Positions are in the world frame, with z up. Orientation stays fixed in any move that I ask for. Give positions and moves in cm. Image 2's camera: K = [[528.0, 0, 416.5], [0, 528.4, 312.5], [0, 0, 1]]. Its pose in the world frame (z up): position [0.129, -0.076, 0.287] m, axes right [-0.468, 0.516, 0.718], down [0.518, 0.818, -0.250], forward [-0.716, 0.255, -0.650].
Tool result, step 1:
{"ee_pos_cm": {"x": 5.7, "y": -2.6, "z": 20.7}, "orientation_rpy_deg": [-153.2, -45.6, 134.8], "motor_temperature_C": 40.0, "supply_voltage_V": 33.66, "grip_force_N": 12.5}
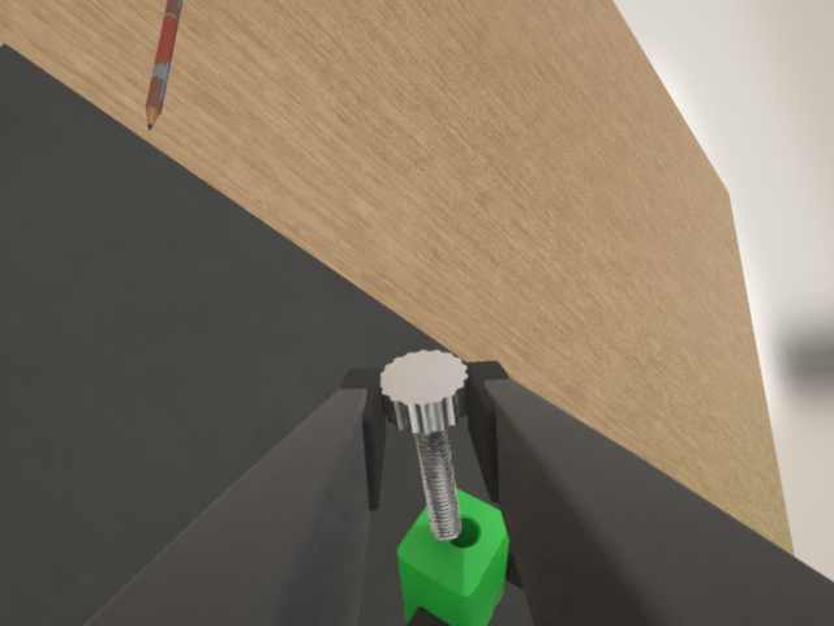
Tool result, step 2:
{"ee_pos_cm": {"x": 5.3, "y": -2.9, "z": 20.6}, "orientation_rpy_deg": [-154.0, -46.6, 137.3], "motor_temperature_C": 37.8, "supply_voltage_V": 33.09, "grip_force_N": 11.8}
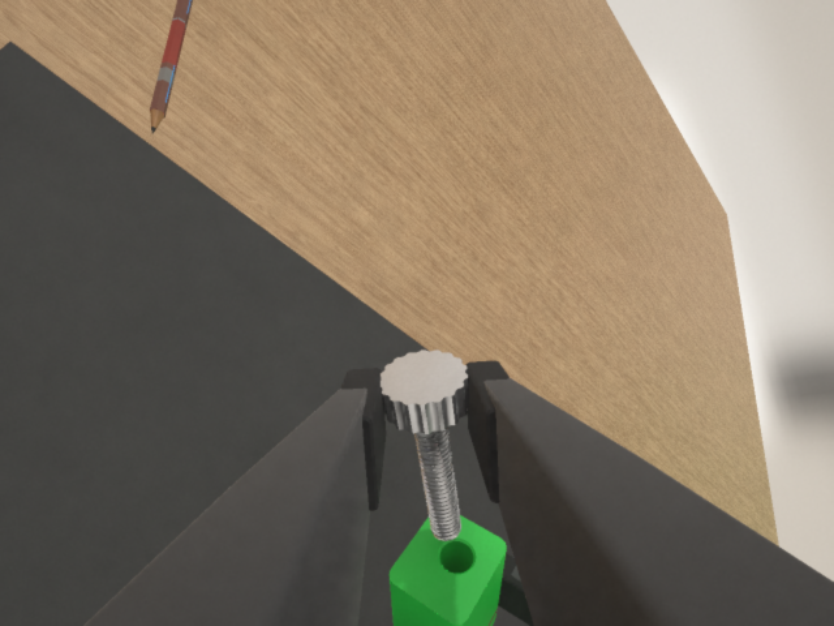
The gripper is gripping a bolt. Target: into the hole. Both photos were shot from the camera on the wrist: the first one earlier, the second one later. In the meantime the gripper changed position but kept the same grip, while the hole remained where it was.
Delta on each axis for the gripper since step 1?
{"x": -0.4, "y": -0.3, "z": -0.1}
